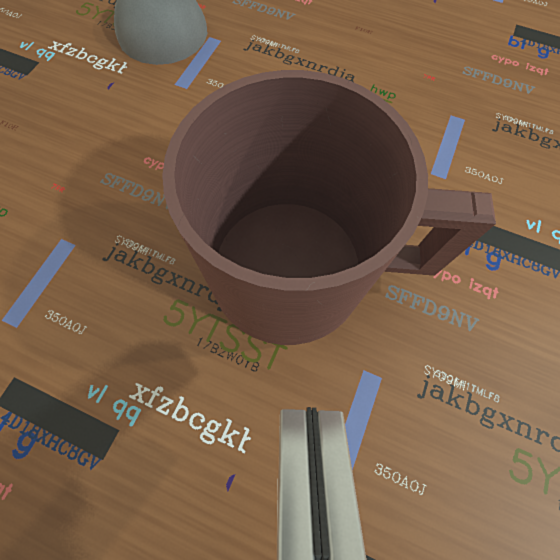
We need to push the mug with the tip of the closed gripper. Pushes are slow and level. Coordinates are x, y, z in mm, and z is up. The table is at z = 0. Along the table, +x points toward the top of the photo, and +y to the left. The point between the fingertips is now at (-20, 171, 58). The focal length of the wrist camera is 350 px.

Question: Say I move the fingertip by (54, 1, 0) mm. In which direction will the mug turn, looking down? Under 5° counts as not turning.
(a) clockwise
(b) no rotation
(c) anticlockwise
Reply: b

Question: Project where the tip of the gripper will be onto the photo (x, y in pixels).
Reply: (302, 253)
